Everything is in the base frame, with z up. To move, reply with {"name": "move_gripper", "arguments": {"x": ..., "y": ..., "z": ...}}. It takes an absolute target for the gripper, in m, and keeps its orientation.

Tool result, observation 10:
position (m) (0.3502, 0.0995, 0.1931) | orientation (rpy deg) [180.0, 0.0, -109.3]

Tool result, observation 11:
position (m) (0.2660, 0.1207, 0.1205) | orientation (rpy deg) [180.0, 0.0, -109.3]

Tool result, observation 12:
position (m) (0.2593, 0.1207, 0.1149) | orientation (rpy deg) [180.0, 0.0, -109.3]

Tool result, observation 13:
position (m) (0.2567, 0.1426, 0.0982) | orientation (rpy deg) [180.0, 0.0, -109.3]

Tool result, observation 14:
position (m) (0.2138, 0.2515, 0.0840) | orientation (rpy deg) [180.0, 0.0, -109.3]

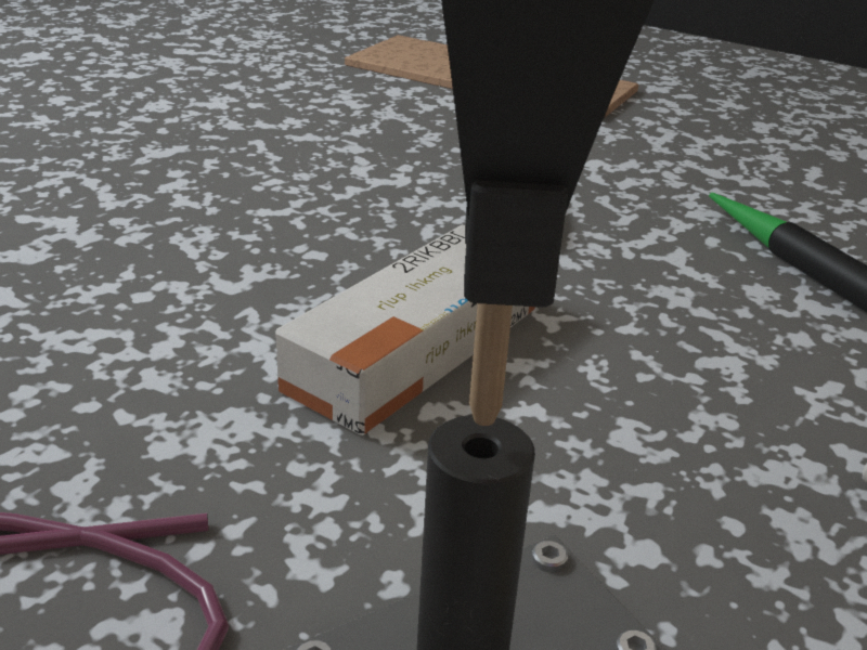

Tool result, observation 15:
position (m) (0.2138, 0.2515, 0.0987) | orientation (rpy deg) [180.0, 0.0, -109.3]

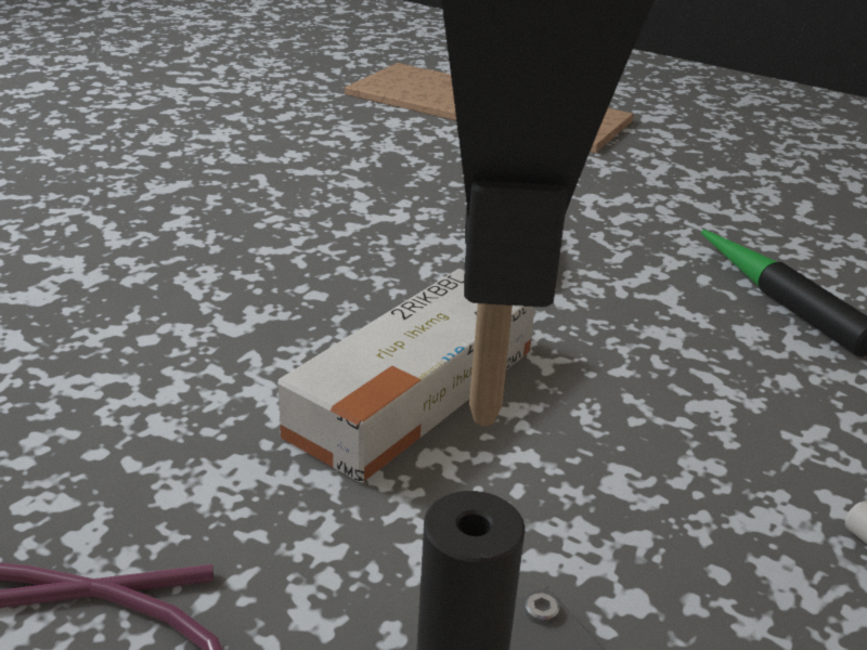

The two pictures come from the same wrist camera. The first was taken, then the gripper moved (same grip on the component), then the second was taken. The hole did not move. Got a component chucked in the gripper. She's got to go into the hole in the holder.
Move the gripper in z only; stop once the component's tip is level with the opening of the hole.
{"name": "move_gripper", "arguments": {"x": 0.2138, "y": 0.2515, "z": 0.0793}}

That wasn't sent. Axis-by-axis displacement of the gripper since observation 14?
(0.0000, 0.0000, 0.0147)

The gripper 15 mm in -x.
{"name": "move_gripper", "arguments": {"x": 0.1988, "y": 0.2515, "z": 0.0987}}
